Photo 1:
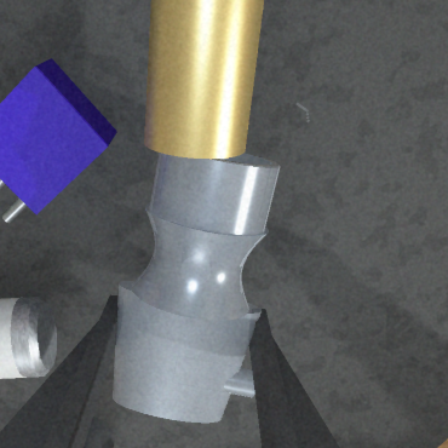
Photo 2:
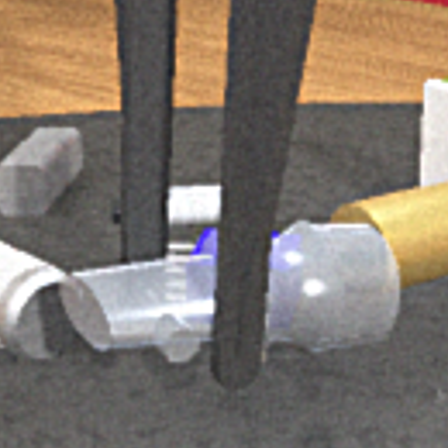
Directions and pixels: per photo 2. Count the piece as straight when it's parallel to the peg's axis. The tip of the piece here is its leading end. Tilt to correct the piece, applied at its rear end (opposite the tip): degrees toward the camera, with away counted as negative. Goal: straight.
2°

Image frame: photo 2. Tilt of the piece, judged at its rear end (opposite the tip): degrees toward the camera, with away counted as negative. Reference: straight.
-2°

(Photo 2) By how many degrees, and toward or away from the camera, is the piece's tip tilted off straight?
2 degrees, toward the camera.

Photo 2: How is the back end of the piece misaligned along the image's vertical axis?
Tilted up

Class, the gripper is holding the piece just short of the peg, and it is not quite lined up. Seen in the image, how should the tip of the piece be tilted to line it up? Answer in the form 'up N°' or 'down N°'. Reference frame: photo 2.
up 9°

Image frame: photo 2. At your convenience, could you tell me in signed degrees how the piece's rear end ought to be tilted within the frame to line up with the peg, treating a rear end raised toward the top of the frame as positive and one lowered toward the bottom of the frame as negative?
-9°

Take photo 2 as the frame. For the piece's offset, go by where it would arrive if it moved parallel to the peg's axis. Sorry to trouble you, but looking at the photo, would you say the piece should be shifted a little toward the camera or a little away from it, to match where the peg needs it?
away

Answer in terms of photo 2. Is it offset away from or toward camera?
Toward

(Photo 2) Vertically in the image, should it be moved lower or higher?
Higher

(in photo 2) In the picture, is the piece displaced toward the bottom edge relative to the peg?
Yes
